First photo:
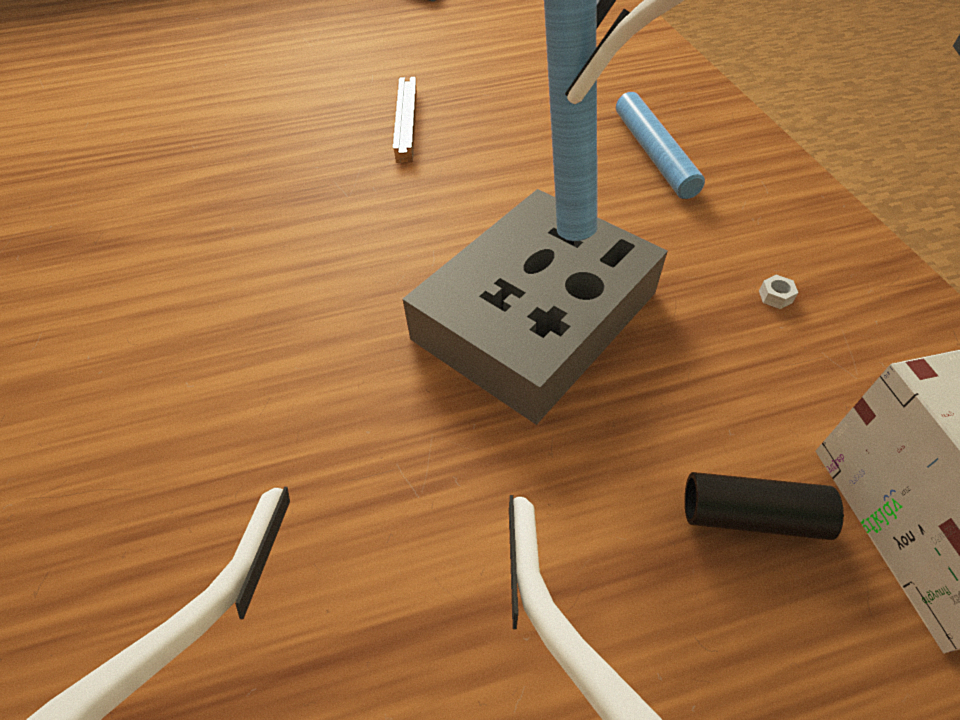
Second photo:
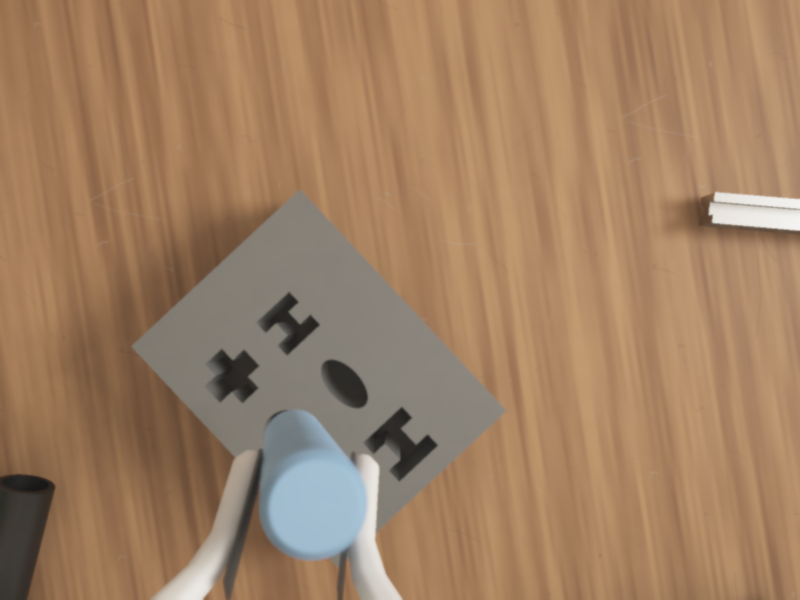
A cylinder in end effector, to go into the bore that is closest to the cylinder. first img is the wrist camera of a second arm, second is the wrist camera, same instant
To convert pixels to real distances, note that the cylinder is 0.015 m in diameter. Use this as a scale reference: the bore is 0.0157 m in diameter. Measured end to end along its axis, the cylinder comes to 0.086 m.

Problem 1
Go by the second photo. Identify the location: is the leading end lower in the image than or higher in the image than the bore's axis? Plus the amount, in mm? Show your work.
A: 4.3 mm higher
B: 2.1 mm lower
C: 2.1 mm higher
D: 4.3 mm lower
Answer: Leading end at (294, 438), bore at (288, 436)
Gap along the axis ≈ 23.8 mm
Pushed straight in, it lands at (306, 421)
Its miss has a component of 14.4 px toward the top of the picture
Scale that way ≈ 3.37 px/mm
Offset = 14.4 / 3.37 = 4.3 mm
Final answer: A
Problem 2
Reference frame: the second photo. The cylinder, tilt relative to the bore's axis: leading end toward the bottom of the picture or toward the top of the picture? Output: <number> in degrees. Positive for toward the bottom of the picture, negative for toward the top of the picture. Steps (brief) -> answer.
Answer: Leading end at (294, 438)
50 mm back along its center line: (302, 466)
If it were straight, that would be at (253, 492)
The difference has a component of 23.9 px toward the top of the picture
At about 5.34 px/mm, that's 23.9 / 5.34 = 4.5 mm
Its rear end leans asin(4.5 / 50) = 5° that way, so its leading end points toward the bottom of the picture
Final answer: 5
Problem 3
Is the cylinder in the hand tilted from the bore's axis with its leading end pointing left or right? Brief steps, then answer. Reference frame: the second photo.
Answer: Leading end at (294, 438)
50 mm back along its center line: (302, 466)
If it were straight, that would be at (253, 492)
The difference has a component of 48.4 px right
At about 5.34 px/mm, that's 48.4 / 5.34 = 9.1 mm
Its rear end leans asin(9.1 / 50) = 10° that way, so its leading end points left
Final answer: left
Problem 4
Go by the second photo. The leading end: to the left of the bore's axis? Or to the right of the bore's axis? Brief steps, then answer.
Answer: Leading end at (294, 438), bore at (288, 436)
Gap along the axis ≈ 23.8 mm
Pushed straight in, it lands at (306, 421)
Its miss has a component of 17.9 px right
Scale that way ≈ 3.38 px/mm
Offset = 17.9 / 3.38 = 5.3 mm
Final answer: right
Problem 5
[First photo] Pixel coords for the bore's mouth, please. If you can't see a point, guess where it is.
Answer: (584, 285)
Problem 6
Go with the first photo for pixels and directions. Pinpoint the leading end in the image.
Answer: (577, 232)
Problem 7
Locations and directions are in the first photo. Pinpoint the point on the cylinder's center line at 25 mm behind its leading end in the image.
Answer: (575, 169)
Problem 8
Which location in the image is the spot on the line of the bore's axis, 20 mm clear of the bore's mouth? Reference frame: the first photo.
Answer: (590, 248)
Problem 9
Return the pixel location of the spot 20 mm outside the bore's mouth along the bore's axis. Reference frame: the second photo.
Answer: (276, 451)
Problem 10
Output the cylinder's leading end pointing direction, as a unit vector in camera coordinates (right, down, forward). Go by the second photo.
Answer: [-0.19, 0.09, 0.98]
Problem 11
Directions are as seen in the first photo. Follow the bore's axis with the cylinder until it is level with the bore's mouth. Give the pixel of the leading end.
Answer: (571, 277)
